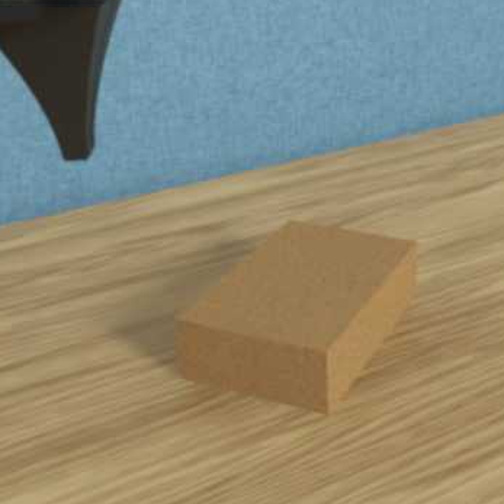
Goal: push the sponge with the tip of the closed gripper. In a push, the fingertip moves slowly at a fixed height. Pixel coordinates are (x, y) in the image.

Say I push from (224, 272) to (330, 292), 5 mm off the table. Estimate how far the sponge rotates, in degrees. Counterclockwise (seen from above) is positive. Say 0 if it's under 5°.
-30
